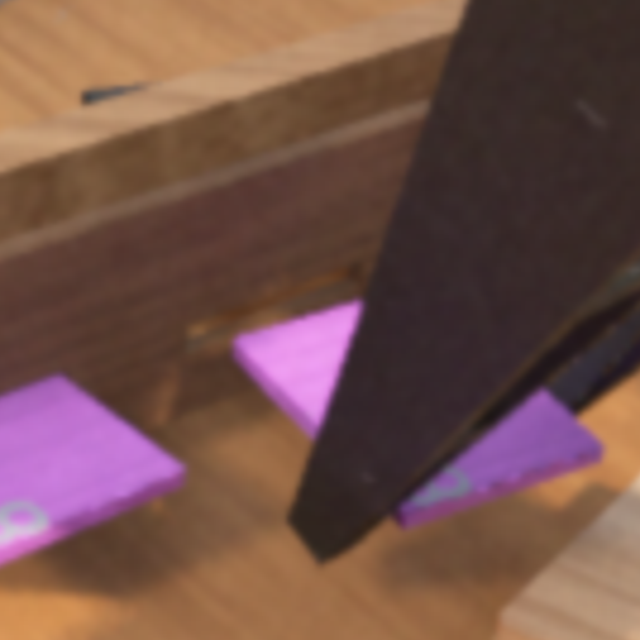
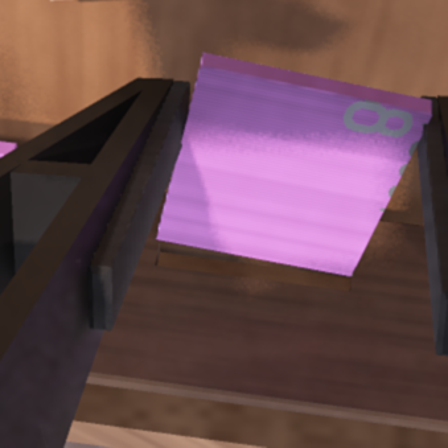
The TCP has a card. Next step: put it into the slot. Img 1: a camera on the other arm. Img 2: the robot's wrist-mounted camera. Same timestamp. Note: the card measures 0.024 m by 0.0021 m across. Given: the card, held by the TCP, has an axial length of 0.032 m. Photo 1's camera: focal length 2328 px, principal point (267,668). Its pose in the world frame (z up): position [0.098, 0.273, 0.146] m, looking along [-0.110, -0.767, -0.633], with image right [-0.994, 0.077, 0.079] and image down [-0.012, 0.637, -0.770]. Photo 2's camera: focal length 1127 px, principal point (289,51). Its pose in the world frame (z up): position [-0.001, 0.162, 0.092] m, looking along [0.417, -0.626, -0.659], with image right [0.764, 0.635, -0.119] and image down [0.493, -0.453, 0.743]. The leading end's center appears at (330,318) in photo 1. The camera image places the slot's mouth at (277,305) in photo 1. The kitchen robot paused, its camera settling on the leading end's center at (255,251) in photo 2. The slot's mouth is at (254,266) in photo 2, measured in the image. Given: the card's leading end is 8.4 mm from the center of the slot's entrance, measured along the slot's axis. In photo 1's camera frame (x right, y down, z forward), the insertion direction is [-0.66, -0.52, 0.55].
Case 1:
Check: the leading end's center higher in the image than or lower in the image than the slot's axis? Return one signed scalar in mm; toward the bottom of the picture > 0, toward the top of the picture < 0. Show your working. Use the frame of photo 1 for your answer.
Leading end at (330,318), slot at (277,305)
Gap along the axis ≈ 8.4 mm
Pushed straight in, it lands at (277,283)
Its miss has a component of 18.4 px toward the top of the picture
Scale that way ≈ 9.38 px/mm
Offset = 18.4 / 9.38 = 2.0 mm
Final answer: -2.0

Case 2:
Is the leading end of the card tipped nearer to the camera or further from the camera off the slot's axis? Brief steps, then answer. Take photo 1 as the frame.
Leading end at (330,318)
30 mm back along its center line: (494,476)
If it were straight, that would be at (535,451)
The difference has a component of 16.0 px nearer to the camera
At about 5.32 px/mm, that's 16.0 / 5.32 = 3.0 mm
Its rear end leans asin(3.0 / 30) = 6° that way, so its leading end points further from the camera
Final answer: further

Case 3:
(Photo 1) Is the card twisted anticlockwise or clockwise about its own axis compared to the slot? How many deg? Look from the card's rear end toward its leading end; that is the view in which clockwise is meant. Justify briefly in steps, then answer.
Across its leading end, its midline runs from (232,346) to (424,291)
Matched to the slot, that would run from (232,342) to (423,294)
So it's rolled about 2° anticlockwise
Final answer: anticlockwise, 2°

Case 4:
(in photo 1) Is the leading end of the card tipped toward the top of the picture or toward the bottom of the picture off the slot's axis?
up

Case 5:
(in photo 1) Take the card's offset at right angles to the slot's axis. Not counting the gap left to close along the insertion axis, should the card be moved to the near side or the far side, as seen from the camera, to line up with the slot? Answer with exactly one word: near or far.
far
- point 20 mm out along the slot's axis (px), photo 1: (405,389)
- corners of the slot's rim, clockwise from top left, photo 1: (188,326), (364,259), (361,286), (186,354)
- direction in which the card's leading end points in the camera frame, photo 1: [-0.52, -0.61, 0.60]
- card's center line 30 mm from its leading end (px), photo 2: (313,95)
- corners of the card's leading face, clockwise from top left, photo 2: (159,225), (350,262), (350,276), (156,240)
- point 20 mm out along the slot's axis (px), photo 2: (258,177)
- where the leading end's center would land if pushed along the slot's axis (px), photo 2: (253,286)
